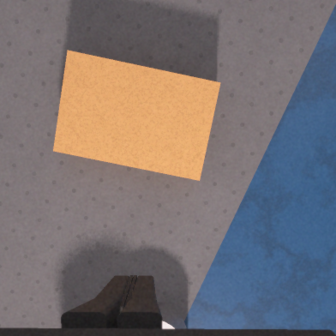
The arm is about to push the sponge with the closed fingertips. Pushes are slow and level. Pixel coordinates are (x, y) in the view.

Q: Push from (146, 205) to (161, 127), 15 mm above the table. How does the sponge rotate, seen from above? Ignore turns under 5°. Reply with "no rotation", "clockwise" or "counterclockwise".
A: counterclockwise
